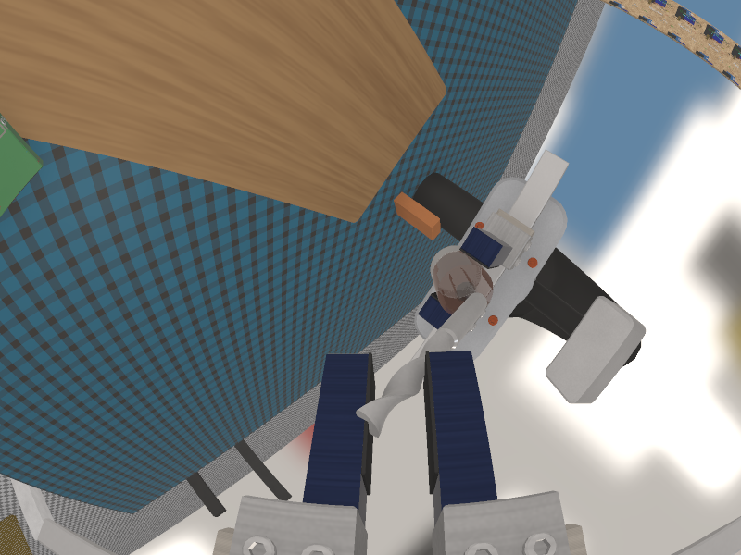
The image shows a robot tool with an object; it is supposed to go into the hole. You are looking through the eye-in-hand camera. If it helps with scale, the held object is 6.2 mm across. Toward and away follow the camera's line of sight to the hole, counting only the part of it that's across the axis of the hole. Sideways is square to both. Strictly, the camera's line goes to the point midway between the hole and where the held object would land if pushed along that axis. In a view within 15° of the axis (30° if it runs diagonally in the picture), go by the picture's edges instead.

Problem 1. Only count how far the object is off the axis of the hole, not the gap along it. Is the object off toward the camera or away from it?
away
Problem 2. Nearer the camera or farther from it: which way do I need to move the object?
Nearer the camera.
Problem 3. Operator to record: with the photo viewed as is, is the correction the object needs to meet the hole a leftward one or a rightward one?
Leftward
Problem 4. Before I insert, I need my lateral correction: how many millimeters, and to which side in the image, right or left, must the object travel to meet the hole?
2.0 mm, left
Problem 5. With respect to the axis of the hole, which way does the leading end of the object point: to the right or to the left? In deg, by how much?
25° right
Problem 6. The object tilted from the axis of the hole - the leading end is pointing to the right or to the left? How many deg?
25° right
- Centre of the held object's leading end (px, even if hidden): (478, 301)
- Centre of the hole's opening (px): (466, 292)
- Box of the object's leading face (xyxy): [470, 293, 485, 308]
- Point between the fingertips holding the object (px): (399, 370)
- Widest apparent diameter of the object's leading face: 16 px
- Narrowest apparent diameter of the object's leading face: 14 px
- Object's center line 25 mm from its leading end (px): (448, 336)
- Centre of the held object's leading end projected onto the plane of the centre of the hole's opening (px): (475, 296)
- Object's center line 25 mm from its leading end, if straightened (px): (499, 342)
